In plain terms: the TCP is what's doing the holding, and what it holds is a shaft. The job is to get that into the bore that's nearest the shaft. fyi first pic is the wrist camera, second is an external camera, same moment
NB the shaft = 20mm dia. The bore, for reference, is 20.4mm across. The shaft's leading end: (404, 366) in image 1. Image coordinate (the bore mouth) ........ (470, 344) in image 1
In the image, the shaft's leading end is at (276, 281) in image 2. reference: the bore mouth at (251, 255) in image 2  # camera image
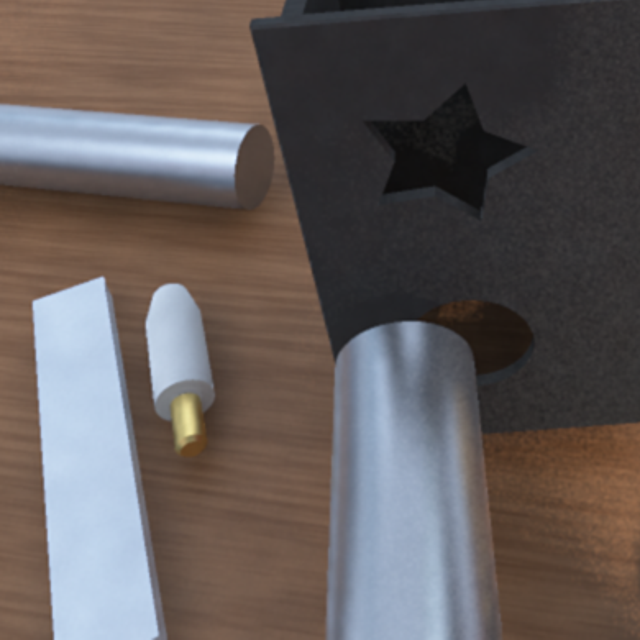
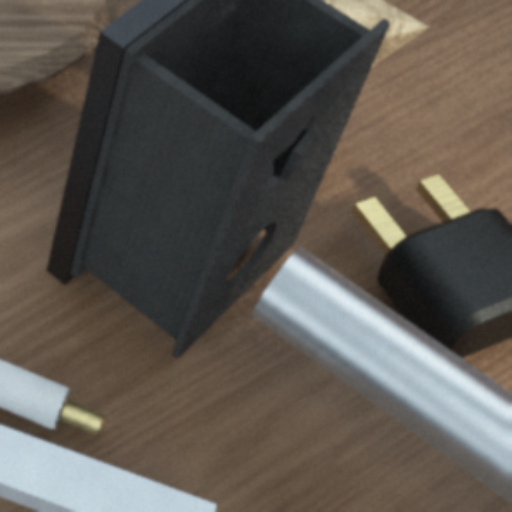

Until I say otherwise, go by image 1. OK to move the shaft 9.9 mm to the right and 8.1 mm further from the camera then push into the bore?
No. Swing the shaft's tail end 5° to the left and 3° nearer to the camera, pivoting on its tip. Then make that move, and guide it straight in.
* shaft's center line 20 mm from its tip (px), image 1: (409, 498)
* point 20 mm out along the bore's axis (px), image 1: (471, 457)
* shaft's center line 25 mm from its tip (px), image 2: (367, 345)
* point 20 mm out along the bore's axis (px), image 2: (318, 305)
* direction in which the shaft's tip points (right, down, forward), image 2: [-0.77, -0.55, 0.33]
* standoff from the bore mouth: 11.0 mm
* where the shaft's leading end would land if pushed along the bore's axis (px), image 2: (239, 253)
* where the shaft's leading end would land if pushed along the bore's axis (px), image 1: (408, 308)
